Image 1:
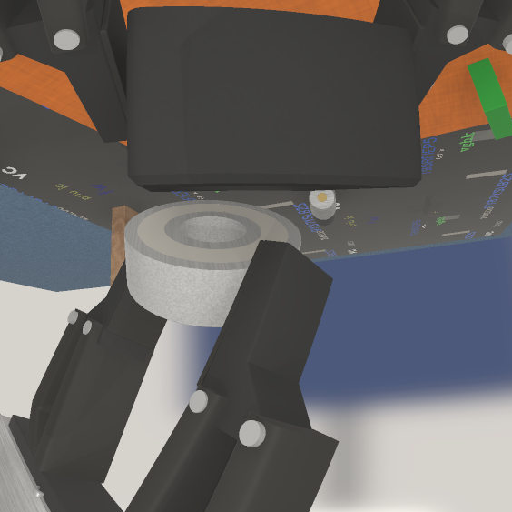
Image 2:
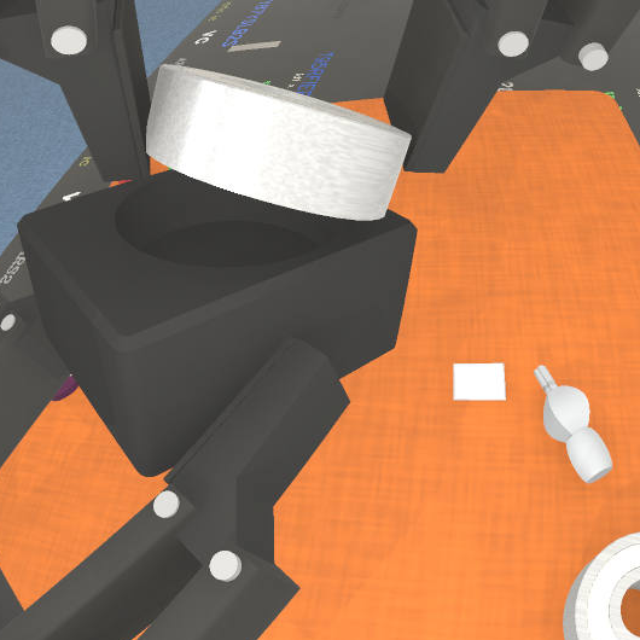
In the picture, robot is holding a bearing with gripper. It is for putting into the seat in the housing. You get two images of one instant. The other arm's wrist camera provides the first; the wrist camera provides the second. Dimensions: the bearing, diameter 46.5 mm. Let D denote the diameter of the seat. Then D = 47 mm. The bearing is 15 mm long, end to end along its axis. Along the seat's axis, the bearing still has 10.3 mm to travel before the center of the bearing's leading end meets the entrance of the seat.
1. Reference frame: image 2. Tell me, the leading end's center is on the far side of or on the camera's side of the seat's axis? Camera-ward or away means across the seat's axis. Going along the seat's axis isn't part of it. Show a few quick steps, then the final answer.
Image 2: leading end at [266, 172], seat at [229, 207]
Image 1: leading end at [213, 228], seat at [249, 188]
Let g be the gap along the axis, d the offset away from image 2's camera, and s the offset to the right in image 2
s ≈ 7.3 mm
In image 2 it looks 6.5 mm out along the axis: 0.9 g + 0.43 d - 0.02 s = 6.5
In image 1 it looks -9.6 mm across the axis (right is positive): 0.68 d - 0.73 s = -9.6
Solving: g = 10.4 mm, d = -6.3 mm
=> Camera's side

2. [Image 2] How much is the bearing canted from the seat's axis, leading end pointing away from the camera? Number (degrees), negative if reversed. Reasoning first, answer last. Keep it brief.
If it were straight, the bearing would be seen about 68° from end-on
It's seen about 79° from end-on
Its back end leans 79 - 68 = 11° away from the camera, so its leading end points towards the camera
=> -11
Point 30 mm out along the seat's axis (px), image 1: [249, 302]
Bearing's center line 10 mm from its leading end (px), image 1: [211, 262]
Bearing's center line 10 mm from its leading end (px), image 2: [280, 121]
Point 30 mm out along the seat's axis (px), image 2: [224, 62]
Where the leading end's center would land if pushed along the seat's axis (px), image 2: [266, 220]
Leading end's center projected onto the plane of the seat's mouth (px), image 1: [212, 189]
